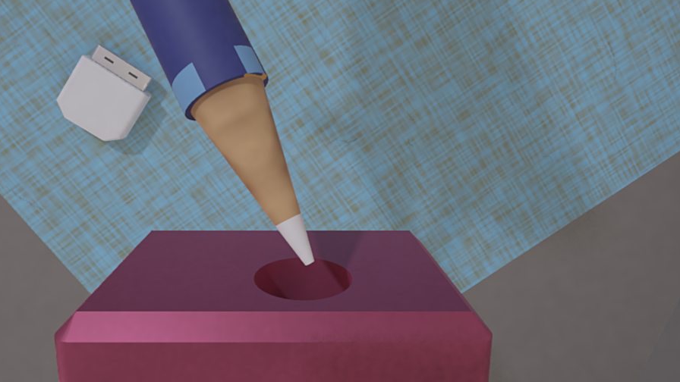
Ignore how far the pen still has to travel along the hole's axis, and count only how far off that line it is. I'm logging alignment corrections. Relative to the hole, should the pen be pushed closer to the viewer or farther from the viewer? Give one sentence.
It should be pushed farther from the viewer.
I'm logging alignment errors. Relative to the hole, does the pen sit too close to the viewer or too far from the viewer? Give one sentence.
It sits too close to the viewer.
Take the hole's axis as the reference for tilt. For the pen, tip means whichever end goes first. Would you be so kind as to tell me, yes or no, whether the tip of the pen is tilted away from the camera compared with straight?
No
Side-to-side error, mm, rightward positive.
0.7 mm
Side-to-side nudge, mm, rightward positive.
-0.7 mm
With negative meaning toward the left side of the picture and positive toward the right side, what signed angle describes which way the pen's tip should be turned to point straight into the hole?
-27°
